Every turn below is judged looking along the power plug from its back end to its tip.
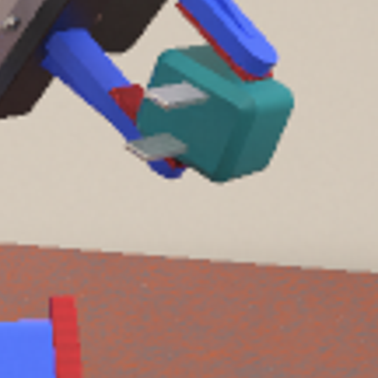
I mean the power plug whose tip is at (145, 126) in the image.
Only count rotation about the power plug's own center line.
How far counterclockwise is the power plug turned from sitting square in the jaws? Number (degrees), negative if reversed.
-18
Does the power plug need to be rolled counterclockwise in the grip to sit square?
yes
